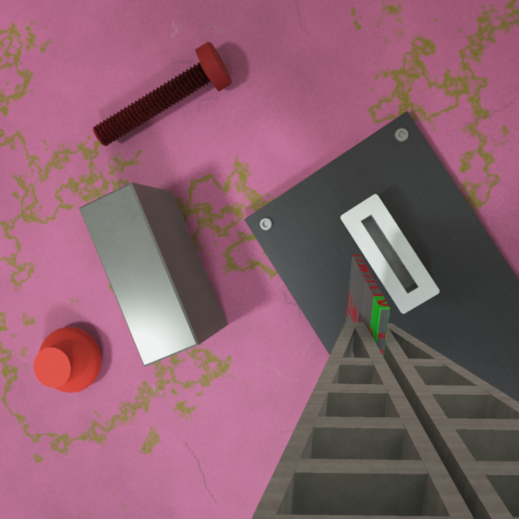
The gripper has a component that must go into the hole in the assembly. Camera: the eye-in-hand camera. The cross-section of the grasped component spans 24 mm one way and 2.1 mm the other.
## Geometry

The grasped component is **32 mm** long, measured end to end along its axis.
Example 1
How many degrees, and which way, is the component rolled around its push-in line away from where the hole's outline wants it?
36° clockwise.

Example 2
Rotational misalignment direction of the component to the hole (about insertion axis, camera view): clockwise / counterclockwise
clockwise

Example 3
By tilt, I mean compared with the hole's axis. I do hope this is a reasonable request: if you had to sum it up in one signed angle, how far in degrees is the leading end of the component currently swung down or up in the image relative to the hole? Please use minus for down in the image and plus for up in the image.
+18°

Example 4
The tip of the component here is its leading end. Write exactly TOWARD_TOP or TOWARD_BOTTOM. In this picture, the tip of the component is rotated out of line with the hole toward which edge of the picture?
TOWARD_TOP

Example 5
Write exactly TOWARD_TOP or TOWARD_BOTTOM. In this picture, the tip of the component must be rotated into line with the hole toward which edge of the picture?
TOWARD_BOTTOM

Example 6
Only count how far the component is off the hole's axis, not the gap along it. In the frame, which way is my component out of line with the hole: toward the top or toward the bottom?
bottom

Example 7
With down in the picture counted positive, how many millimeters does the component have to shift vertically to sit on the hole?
-10.7 mm

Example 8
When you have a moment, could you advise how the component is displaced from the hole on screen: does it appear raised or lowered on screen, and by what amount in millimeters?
Lowered, 10.7 mm

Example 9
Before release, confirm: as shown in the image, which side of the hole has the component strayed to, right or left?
Left

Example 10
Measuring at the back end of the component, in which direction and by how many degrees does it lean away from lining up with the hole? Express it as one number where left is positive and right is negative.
-11°

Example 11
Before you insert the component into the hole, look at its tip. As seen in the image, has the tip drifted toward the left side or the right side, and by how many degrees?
The left side, 11 degrees

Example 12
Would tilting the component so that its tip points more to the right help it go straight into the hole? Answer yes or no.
yes
